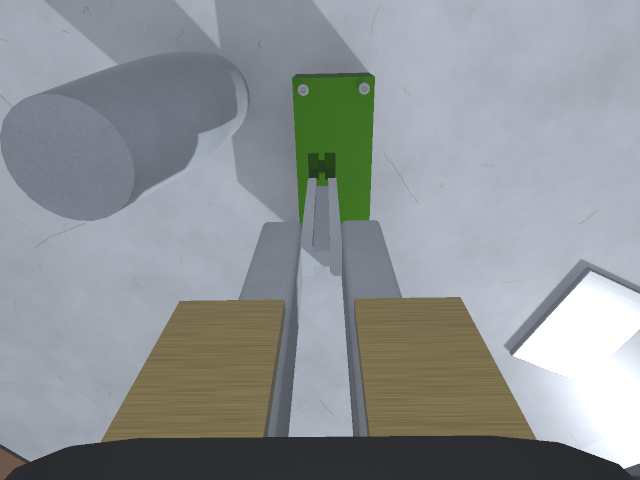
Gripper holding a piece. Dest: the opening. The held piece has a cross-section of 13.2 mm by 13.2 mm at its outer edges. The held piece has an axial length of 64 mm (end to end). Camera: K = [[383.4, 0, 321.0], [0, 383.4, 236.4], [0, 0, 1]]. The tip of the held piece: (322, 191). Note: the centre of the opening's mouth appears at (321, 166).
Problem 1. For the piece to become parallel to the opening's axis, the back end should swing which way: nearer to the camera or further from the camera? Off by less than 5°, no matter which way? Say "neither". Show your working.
Leading end at (322, 191)
50 mm back along its center line: (321, 239)
If it were straight, that would be at (321, 239)
The difference has a component of 0.0 px nearer to the camera
At about 2.49 px/mm, that's 0.0 / 2.49 = 0.0 mm
Its back end leans asin(0.0 / 50) = 0° that way
Answer: neither
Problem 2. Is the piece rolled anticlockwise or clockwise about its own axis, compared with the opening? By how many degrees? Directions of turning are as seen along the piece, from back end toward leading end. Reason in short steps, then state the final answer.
Across its leading end, its midline runs from (308, 191) to (336, 191)
Matched to the opening, that would run from (308, 191) to (336, 191)
So it's rolled about 0°
Answer: 0°
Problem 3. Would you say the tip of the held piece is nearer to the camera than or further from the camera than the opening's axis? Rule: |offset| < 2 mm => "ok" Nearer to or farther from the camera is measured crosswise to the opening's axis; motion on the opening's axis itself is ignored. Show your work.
Leading end at (322, 191), opening at (321, 166)
Gap along the axis ≈ 39.4 mm
Pushed straight in, it lands at (322, 167)
Its miss has a component of 0.6 px further from the camera
Scale that way ≈ 1.73 px/mm
Offset = 0.6 / 1.73 = 0.3 mm
Answer: ok
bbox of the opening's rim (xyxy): [307, 153, 334, 179]
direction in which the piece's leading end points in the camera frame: [0.01, -0.45, 0.89]
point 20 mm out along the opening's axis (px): (321, 177)
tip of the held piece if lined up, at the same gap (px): (321, 190)
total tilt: 0°
